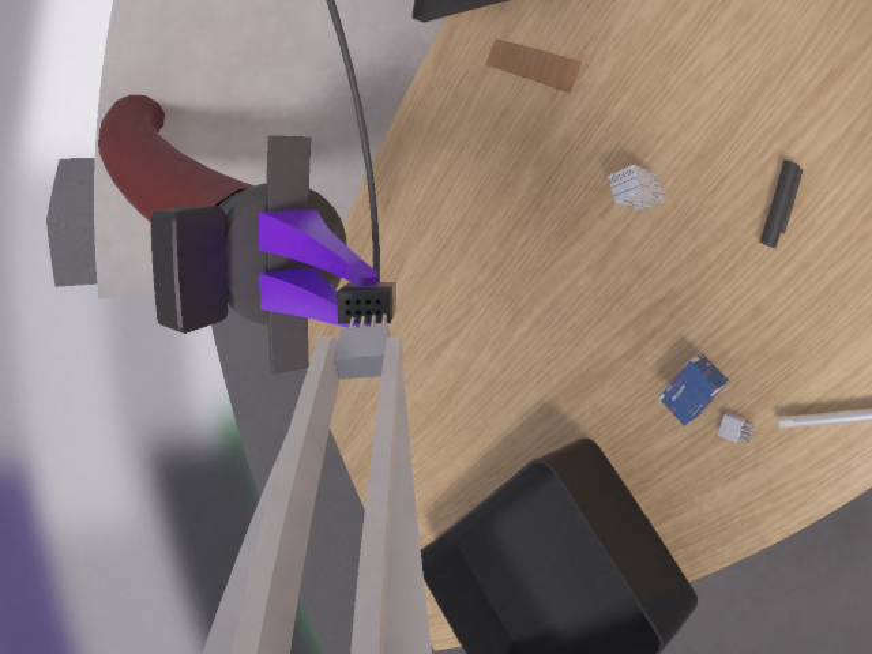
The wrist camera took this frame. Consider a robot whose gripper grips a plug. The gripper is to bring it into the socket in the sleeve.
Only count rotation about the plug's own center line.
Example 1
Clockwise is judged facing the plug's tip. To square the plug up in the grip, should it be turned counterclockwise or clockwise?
Counterclockwise
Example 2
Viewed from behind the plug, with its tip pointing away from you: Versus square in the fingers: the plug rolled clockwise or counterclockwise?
Counterclockwise
